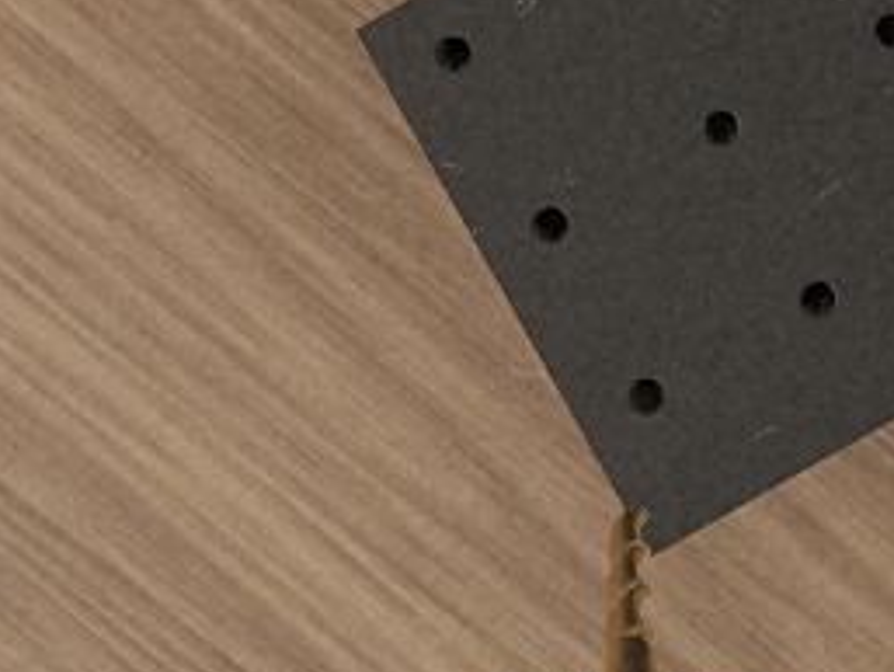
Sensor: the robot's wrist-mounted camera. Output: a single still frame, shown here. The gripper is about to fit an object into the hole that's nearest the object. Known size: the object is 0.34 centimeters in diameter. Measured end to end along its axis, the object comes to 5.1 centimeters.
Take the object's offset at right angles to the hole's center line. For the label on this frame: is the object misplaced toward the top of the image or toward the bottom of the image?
Top
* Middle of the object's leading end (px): (629, 519)
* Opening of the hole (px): (647, 396)
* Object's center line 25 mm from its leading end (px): (629, 639)
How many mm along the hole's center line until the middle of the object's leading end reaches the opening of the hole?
Hard to tell when looking along the axis: about 55 to 76 mm. A look from the side would help.
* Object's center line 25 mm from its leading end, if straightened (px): (629, 639)
